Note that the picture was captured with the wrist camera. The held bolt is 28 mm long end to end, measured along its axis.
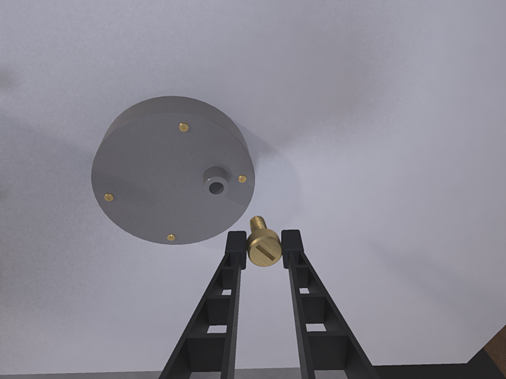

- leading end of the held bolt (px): [257, 222]
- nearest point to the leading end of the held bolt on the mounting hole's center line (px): [220, 219]
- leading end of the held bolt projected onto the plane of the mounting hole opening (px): [249, 191]
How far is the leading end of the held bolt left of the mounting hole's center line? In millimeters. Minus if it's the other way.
-17.6
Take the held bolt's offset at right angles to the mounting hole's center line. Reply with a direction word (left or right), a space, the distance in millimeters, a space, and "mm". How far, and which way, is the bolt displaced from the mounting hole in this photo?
right 17.6 mm
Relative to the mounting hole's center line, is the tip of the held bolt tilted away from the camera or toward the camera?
away
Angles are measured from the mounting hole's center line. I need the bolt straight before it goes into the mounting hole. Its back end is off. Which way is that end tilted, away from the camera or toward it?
Toward the camera.
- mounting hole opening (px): [216, 188]
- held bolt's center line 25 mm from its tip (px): [264, 249]
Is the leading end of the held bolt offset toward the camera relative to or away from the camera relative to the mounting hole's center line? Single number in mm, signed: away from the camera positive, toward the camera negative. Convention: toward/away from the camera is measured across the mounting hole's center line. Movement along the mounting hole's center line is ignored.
6.2
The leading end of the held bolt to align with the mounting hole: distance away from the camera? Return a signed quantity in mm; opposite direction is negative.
-6.2
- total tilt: 13 deg
